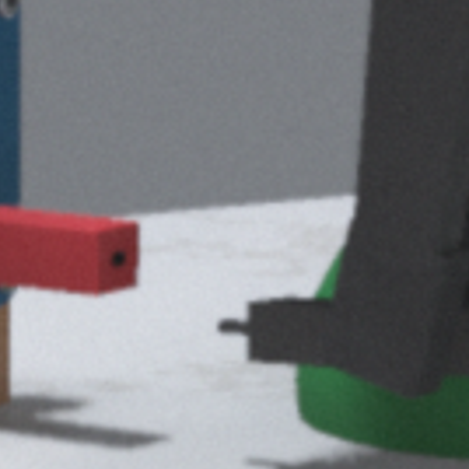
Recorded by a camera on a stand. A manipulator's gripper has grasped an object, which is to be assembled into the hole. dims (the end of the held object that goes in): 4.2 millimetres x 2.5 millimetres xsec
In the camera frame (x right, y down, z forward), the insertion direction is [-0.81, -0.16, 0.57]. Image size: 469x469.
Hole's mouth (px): [118, 258]
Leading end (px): [223, 326]
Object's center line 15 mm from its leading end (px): [304, 331]
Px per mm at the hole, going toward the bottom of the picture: 6.2
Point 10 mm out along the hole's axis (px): [169, 264]
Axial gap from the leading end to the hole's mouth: 21 mm
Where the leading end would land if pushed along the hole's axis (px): [113, 312]
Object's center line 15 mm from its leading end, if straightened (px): [303, 335]
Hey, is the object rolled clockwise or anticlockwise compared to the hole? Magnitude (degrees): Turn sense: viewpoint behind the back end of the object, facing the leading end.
Unclear from this view: somewhere between 31° clockwise and 26° anticlockwise. I'd look again from closer, or from another side.
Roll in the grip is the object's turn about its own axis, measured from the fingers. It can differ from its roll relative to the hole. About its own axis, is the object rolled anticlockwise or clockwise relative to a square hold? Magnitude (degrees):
Hard to tell from this view: probably between 36° clockwise and 21° anticlockwise. A closer look or another angle would help.
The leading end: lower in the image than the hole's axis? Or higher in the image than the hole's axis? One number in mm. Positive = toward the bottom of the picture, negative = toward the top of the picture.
9
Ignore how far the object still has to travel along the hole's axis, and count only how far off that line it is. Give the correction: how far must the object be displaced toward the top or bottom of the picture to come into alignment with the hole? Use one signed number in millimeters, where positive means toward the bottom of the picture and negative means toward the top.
-9 mm
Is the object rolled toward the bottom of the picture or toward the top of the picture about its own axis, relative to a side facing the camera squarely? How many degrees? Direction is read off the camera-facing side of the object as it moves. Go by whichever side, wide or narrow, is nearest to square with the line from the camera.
Unclear from this view: probably between 20° up and 38° down. A closer look or another angle would help.
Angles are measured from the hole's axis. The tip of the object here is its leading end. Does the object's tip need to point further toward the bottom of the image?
No
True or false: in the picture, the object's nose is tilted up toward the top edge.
False
